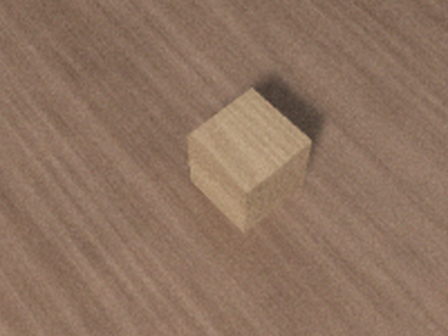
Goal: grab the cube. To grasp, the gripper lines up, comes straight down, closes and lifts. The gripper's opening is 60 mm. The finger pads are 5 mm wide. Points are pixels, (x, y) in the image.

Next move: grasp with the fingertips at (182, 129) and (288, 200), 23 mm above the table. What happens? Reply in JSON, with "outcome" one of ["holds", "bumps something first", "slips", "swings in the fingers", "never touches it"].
{"outcome": "holds"}
